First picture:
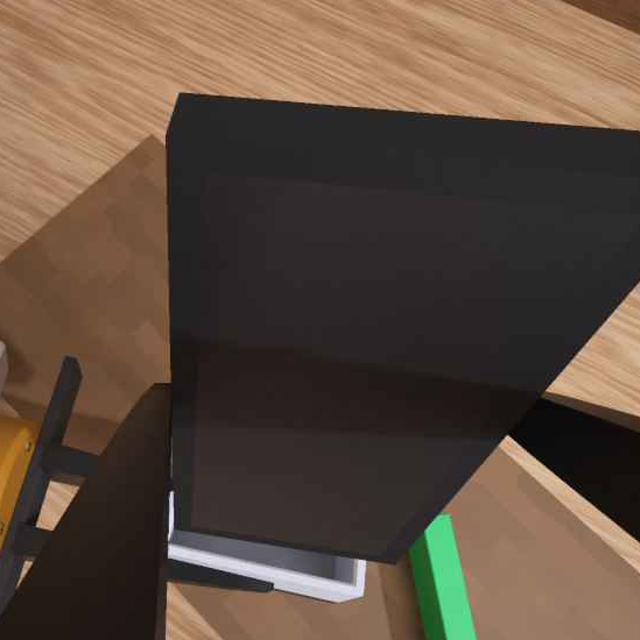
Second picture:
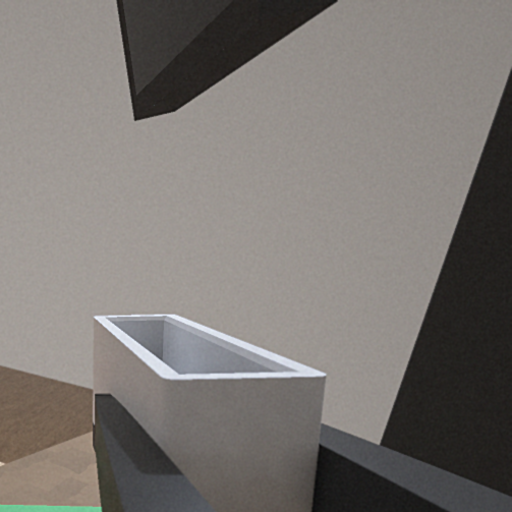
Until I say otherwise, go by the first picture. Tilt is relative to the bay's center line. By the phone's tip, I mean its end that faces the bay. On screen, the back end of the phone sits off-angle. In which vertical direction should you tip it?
Down
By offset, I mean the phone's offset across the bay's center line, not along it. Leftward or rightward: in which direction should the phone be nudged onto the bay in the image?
Rightward
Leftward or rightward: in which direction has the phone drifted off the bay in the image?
Leftward
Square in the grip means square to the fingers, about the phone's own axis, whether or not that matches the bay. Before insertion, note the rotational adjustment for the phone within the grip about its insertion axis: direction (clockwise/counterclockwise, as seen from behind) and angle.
Counterclockwise, 9°
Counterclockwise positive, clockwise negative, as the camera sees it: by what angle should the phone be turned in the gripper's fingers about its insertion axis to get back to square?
9°
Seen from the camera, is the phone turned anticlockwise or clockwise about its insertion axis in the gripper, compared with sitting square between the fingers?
Clockwise
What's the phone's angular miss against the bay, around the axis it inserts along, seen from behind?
2 degrees counterclockwise
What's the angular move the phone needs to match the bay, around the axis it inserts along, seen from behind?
2 degrees clockwise
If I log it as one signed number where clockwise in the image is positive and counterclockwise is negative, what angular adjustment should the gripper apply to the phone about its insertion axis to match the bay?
2°
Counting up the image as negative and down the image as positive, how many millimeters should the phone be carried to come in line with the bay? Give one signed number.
-4.2 mm
